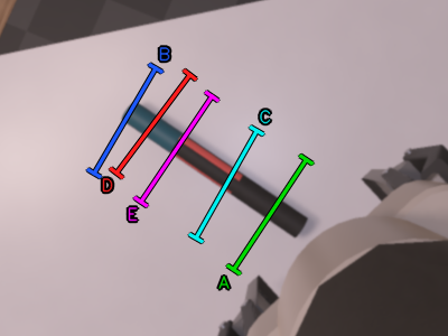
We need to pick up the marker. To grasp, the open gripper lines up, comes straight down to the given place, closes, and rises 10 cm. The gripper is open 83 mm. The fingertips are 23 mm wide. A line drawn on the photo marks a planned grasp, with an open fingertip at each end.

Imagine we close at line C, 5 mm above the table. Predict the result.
It's held firmly, and lifts cleanly.
